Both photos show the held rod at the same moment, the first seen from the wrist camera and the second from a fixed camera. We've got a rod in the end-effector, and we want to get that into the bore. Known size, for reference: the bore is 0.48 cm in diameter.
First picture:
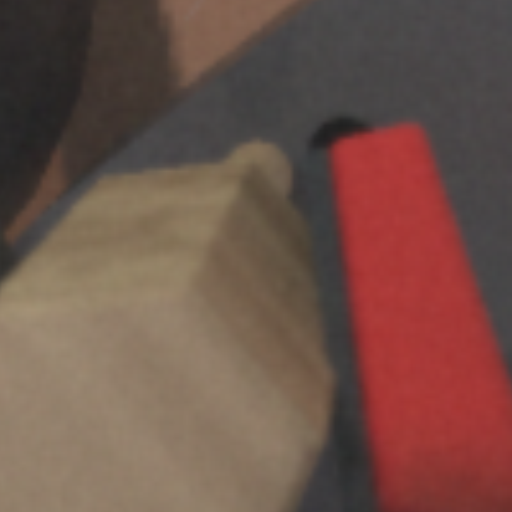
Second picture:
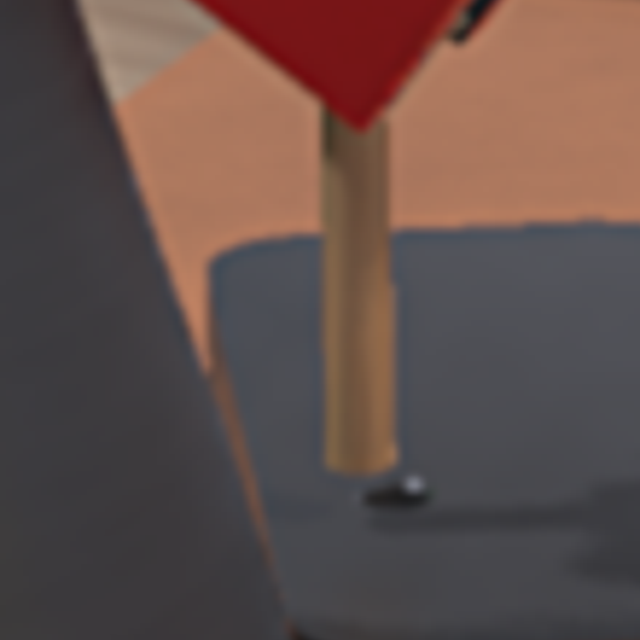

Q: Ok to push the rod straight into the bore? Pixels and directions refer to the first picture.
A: No. Shift the rod 5.3 mm to the right and 0.7 mm toward the top of the picture. Then push it straight in.
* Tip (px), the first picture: (257, 176)
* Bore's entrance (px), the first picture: (343, 154)
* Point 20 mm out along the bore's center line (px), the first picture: (324, 220)
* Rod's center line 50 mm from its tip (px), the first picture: (133, 434)
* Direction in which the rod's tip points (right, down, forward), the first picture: [0.01, -0.04, 1.00]
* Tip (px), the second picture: (360, 461)
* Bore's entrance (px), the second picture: (396, 495)
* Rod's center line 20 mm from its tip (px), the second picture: (354, 177)
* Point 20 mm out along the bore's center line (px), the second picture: (390, 216)
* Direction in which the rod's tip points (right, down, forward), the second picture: [-0.05, 0.94, 0.34]
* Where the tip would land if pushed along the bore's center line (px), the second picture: (362, 522)
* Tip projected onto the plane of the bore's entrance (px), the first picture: (263, 163)

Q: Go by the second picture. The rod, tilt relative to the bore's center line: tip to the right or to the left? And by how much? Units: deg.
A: 0°
